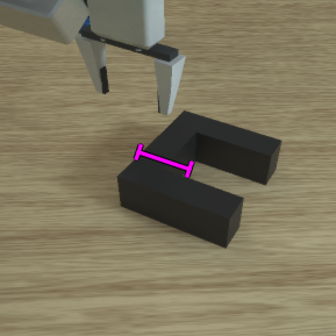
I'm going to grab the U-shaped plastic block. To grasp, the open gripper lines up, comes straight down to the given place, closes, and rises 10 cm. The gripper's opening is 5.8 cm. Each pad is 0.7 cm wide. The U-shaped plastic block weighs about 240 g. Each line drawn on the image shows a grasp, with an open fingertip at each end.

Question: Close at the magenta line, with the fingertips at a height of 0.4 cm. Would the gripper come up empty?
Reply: No.
